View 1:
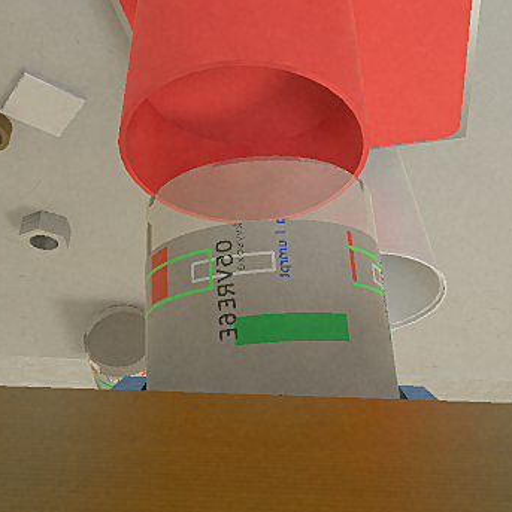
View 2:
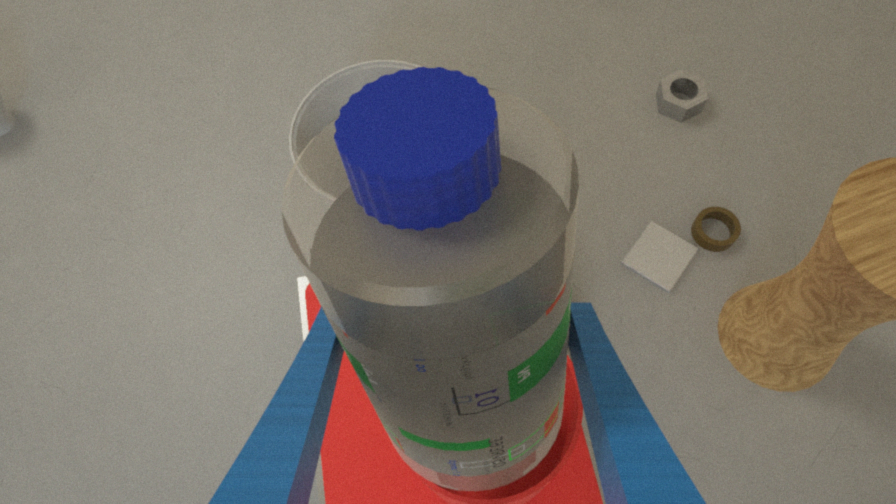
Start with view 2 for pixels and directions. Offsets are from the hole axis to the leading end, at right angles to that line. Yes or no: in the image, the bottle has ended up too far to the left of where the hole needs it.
Yes

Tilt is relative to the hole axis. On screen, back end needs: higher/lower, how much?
Lower, 12°

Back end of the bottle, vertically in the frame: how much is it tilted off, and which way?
12°, up

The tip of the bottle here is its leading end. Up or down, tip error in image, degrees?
Down 12°

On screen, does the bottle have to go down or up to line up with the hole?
Up

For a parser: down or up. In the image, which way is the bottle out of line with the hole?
down

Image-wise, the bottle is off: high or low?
Low

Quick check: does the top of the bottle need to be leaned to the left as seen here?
No.
